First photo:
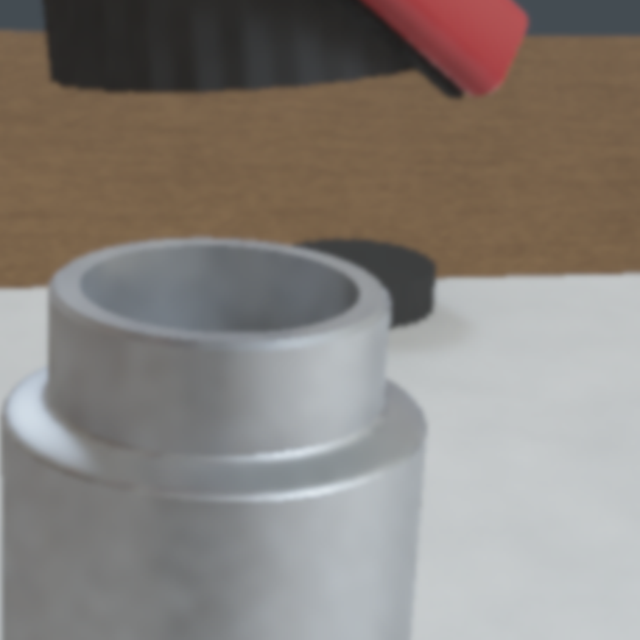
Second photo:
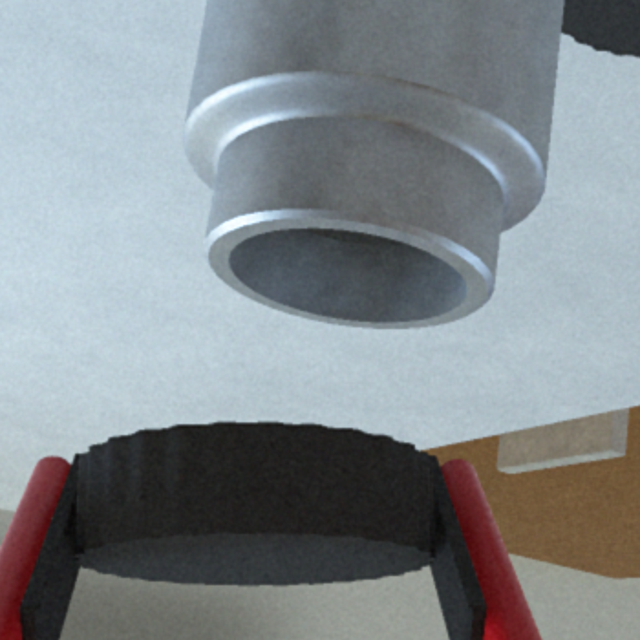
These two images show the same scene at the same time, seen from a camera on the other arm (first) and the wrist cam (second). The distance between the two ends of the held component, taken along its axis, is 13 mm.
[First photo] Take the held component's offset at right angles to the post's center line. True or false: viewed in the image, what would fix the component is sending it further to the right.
False
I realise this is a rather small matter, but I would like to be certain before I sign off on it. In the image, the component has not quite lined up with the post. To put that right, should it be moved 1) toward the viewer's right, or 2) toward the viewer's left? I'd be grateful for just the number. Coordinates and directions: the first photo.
2
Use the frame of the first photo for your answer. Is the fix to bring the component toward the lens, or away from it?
Away from the lens, 8.3 mm.
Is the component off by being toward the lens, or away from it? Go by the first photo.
Toward the lens, 8.3 mm.
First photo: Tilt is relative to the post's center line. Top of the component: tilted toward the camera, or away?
Away
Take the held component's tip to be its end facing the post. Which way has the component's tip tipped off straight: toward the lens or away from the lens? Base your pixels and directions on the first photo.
Toward the lens, by 5.2°.
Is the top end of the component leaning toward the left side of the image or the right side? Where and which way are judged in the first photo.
Left side
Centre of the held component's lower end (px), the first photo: (258, 63)
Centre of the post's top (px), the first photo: (220, 286)
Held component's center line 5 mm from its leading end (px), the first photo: (255, 20)
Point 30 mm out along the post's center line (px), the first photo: (229, 49)
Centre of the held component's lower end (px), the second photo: (257, 467)
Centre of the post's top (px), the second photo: (347, 279)
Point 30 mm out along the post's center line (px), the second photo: (319, 479)
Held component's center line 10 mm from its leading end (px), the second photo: (257, 539)
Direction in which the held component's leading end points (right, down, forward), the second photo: [-0.01, -0.97, 0.25]
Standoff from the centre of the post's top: 30.1 mm
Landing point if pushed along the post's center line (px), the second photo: (289, 264)
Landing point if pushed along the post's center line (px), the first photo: (248, 308)
